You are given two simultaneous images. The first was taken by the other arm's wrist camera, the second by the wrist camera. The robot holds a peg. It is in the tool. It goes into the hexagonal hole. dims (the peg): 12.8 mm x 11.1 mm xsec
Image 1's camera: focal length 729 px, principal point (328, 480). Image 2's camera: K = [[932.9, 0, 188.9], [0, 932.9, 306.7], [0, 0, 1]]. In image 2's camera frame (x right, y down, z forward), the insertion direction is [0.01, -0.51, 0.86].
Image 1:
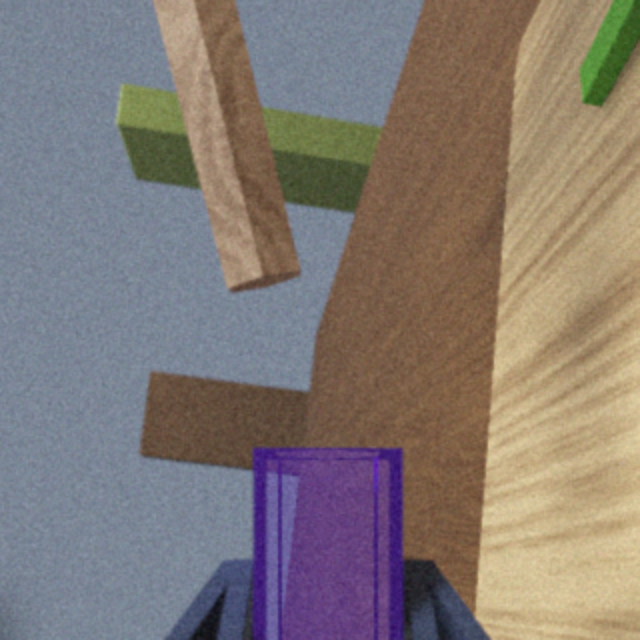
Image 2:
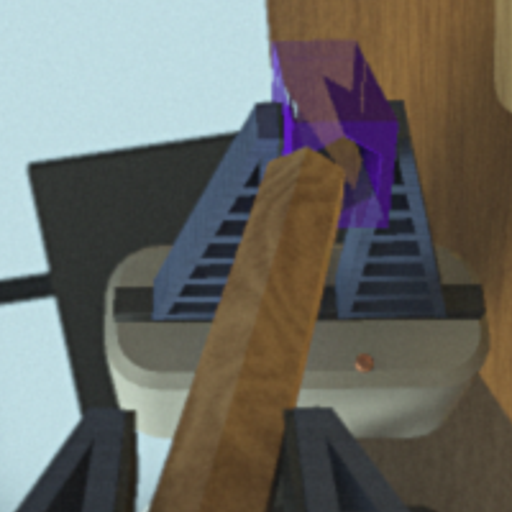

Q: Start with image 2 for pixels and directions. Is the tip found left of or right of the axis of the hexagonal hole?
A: Left
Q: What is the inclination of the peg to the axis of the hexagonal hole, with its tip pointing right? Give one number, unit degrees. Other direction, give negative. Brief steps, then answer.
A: Tip at (305, 184)
50 mm back along its center line: (232, 439)
If it were straight, that would be at (352, 382)
The difference has a component of 134.8 px left
At about 9.55 px/mm, that's 134.8 / 9.55 = 14.1 mm
Its back end leans asin(14.1 / 50) = 16° that way, so its tip points right
Final answer: 16
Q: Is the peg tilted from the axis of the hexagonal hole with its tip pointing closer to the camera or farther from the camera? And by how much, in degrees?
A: Closer, 6°
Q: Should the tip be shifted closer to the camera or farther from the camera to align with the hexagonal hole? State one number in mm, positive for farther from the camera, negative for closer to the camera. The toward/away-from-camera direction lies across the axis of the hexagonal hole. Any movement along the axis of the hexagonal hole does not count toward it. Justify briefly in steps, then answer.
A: Image 2: tip at (305, 184), hexagonal hole at (341, 176)
Image 1: tip at (265, 281), hexagonal hole at (328, 454)
Let g be the gap along the axis, d the offset away from image 2's camera, and s the offset to the right in image 2
s ≈ -5.8 mm
In image 2 it looks -0.7 mm out along the axis: 0.41 g + 0.91 d + 0.04 s = -0.7
In image 1 it looks 26.0 mm out along the axis: 1.0 g + 0.08 d - 0.02 s = 26.0
Solving: g = 26.9 mm, d = -12.6 mm
Final answer: 12.6
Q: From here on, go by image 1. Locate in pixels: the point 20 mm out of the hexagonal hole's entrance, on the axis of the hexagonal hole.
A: (328, 307)
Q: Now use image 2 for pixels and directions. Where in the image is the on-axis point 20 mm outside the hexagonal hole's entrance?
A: (357, 226)
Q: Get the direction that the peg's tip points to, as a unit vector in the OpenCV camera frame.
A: [0.25, -0.65, 0.72]
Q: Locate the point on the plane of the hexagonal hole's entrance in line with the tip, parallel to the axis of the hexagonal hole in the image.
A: (290, 121)
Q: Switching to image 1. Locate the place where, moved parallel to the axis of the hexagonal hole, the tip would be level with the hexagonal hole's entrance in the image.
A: (264, 460)
